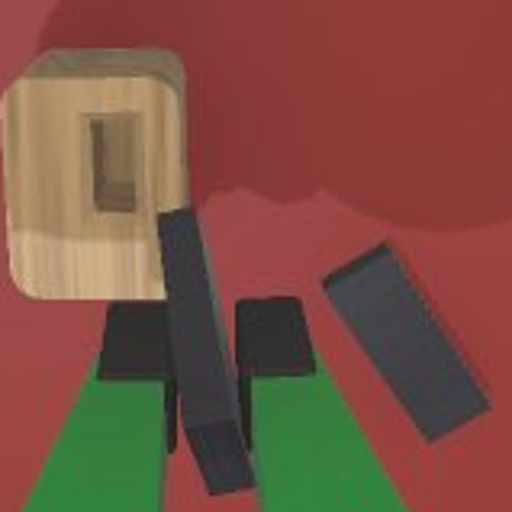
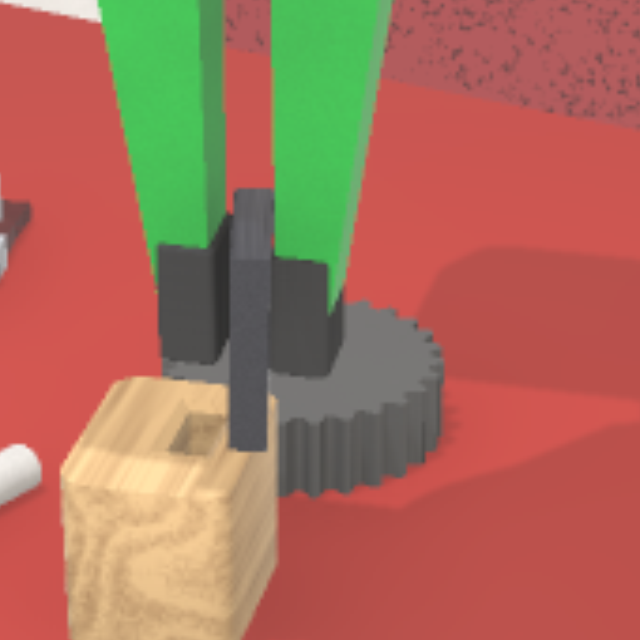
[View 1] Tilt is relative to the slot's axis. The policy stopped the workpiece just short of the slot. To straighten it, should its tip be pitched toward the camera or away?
Its tip should be pitched away from the camera.
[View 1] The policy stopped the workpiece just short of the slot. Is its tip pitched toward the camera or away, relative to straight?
Its tip is pitched toward the camera.
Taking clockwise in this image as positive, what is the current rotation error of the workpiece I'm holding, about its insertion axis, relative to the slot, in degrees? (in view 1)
-12°
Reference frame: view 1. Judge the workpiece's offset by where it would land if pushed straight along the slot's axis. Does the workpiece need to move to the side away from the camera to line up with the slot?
No
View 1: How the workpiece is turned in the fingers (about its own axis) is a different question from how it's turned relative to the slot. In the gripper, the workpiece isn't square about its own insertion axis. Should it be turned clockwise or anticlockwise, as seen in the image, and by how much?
clockwise, 11°
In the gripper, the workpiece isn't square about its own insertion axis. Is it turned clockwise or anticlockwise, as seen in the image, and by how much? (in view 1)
anticlockwise, 11°
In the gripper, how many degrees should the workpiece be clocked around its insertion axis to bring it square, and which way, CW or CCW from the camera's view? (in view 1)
11° CW
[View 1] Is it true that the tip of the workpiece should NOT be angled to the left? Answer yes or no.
yes
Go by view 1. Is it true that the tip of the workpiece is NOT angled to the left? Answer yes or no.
no
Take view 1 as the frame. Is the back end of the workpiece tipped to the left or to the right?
right
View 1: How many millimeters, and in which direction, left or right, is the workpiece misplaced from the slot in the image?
13.3 mm, right
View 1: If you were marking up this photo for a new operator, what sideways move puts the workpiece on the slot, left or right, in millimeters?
Left, 13.3 mm
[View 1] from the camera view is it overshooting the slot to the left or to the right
to the right
